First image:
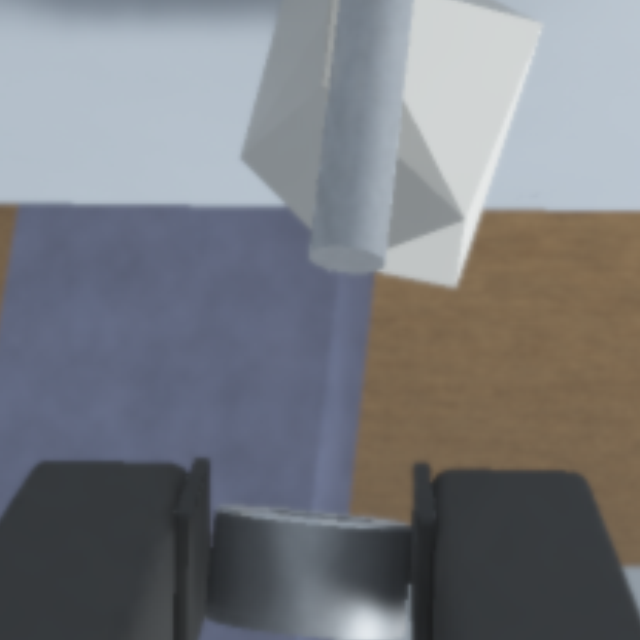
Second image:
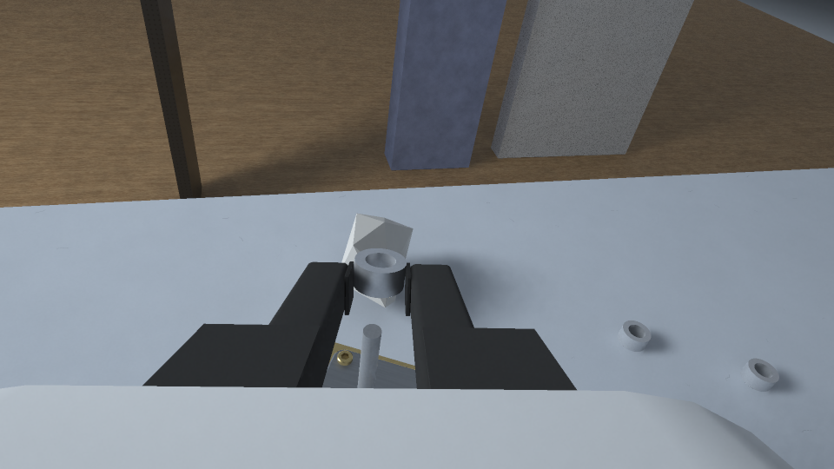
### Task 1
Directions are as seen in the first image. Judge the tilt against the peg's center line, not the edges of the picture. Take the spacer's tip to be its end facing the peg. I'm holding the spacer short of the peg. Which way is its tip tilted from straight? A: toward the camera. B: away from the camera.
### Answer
A
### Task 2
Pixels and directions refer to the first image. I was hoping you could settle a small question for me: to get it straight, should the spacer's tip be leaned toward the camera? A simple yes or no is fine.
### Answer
No
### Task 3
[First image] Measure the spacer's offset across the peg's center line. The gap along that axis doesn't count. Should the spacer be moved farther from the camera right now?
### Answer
No
